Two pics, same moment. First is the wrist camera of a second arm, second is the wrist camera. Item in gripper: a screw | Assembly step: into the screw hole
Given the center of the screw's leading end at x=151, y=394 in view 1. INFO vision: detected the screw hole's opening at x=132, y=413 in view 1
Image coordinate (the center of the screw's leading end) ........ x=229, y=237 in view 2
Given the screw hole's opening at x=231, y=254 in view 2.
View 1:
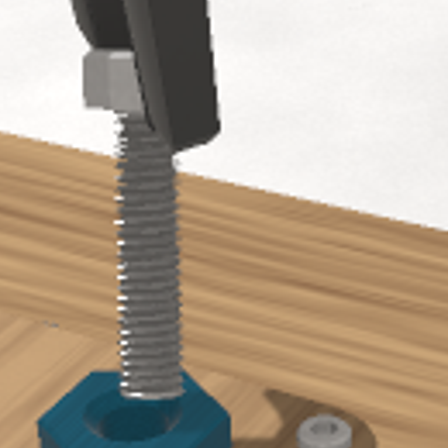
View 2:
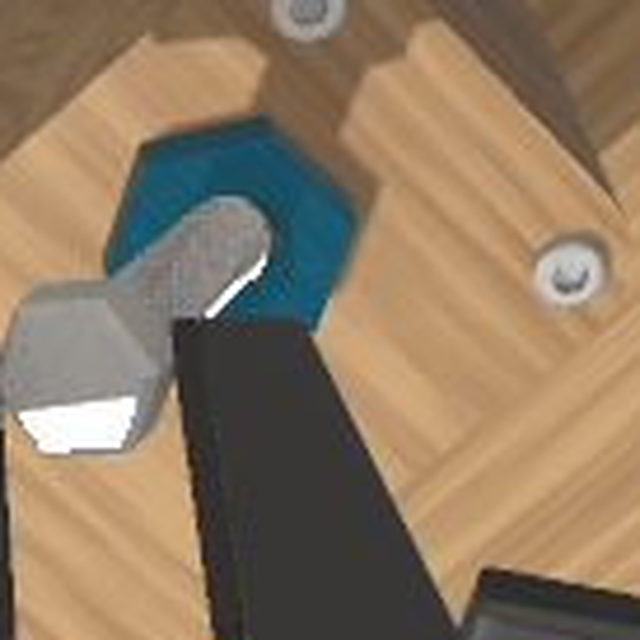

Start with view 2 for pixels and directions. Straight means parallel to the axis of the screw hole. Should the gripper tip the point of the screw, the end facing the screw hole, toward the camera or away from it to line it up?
Toward the camera

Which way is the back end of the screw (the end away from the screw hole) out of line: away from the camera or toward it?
Toward it

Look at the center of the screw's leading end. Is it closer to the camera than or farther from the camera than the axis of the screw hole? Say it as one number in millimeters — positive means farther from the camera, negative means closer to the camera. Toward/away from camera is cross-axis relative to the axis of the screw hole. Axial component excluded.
-2.0

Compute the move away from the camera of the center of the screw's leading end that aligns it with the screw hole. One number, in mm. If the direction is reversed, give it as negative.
2.0

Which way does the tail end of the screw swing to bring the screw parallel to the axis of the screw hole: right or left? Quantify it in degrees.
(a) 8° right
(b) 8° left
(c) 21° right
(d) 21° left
c

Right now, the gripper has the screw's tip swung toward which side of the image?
Right

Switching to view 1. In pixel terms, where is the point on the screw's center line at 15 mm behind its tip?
x=148, y=224

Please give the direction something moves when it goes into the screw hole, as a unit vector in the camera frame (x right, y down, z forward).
[0.02, 0.77, 0.64]

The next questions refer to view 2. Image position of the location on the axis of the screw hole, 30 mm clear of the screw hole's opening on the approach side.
x=273, y=488

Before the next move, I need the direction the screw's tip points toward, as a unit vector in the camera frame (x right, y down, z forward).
[0.33, -0.37, 0.87]

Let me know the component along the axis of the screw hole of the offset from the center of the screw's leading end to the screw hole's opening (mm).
1.4

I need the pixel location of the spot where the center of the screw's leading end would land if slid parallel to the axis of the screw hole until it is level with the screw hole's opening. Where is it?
x=228, y=227

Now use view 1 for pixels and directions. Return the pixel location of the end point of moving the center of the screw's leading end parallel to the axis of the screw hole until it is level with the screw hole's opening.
x=153, y=407

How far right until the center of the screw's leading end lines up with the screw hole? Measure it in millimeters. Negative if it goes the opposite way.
-1.9

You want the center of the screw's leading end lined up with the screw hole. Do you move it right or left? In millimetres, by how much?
1.9 mm left
